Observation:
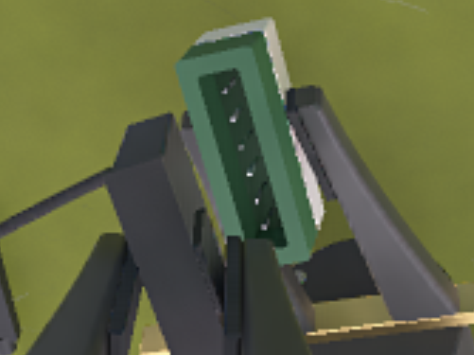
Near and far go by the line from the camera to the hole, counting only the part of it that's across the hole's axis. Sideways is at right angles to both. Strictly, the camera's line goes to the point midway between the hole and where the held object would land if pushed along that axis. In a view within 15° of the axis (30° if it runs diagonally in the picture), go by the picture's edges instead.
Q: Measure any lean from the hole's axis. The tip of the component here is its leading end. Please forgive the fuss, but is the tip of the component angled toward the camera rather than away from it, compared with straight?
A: No
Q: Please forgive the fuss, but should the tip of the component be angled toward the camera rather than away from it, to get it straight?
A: Yes
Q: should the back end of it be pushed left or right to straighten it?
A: left
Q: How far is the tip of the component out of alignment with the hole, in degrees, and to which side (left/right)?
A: 9 degrees, left
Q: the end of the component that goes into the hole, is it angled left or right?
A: left
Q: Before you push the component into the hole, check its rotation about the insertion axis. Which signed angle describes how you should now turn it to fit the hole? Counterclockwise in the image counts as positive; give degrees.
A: -2°
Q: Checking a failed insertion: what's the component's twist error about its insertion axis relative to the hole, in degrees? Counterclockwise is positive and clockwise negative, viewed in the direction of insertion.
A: 2°
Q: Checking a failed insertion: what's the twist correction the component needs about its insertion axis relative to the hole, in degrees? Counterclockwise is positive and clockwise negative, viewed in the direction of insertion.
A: -2°
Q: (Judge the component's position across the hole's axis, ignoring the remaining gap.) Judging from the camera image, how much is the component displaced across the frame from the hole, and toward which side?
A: 4.0 mm toward the left
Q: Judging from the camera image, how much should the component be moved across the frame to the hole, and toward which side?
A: 4.0 mm toward the right
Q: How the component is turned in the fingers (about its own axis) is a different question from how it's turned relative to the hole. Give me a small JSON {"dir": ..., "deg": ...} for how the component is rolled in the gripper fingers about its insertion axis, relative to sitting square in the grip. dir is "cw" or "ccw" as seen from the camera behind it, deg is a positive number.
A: {"dir": "ccw", "deg": 20}
